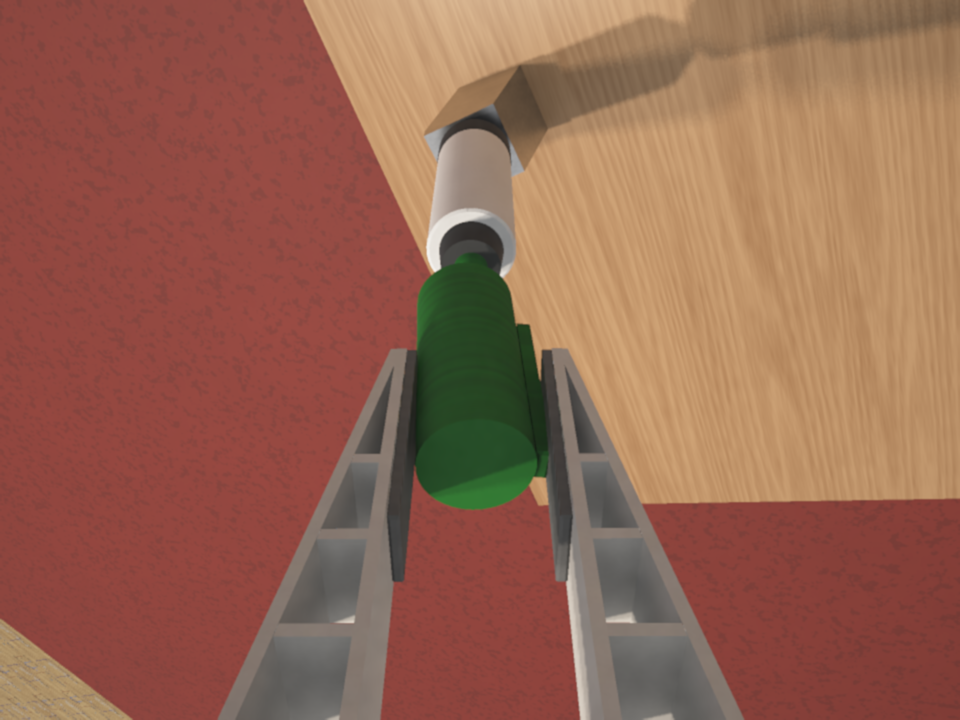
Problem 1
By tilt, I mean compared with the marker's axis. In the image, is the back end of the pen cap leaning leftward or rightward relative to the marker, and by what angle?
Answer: Rightward, 3°
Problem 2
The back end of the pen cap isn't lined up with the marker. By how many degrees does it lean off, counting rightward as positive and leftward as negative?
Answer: +3°
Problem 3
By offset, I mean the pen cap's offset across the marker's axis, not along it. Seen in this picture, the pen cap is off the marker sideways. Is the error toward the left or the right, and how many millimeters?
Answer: Toward the left, 1.0 mm
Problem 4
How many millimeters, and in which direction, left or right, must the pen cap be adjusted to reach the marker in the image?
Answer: 1.0 mm, right
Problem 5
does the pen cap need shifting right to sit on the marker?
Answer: yes
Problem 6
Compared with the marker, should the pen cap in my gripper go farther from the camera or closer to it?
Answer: It should go farther from the camera.
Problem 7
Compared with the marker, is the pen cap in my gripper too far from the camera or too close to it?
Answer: It's too close to the camera.
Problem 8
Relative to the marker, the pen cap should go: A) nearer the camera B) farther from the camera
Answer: B
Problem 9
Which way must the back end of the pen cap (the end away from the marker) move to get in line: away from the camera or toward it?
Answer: Toward it
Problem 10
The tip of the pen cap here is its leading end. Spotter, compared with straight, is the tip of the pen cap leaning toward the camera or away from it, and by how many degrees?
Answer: Toward the camera, 3°
